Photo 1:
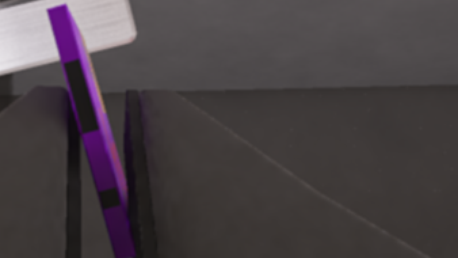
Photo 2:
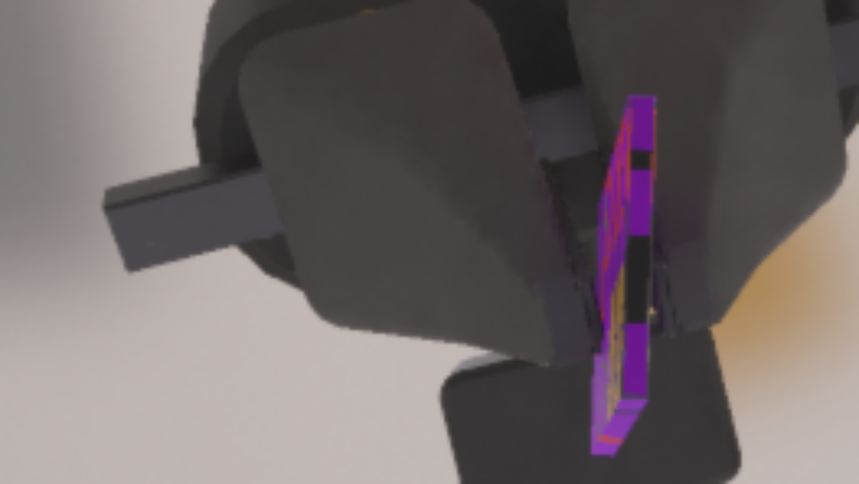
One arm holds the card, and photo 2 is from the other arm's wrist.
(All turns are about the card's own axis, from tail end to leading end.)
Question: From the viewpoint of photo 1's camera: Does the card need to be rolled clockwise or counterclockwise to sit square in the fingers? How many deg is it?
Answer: Clockwise, 17°
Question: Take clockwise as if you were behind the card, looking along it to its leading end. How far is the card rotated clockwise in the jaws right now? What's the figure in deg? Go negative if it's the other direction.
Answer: -17
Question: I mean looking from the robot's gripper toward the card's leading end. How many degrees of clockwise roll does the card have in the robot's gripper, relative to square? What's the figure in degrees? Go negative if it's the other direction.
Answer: -17
